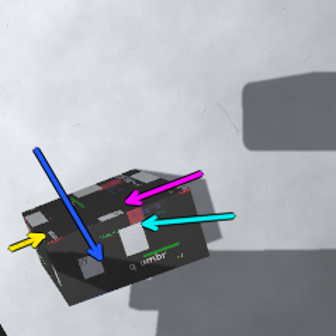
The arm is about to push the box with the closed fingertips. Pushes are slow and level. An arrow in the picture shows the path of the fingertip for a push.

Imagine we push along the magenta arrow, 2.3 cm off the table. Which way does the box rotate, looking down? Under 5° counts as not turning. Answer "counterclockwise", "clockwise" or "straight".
counterclockwise
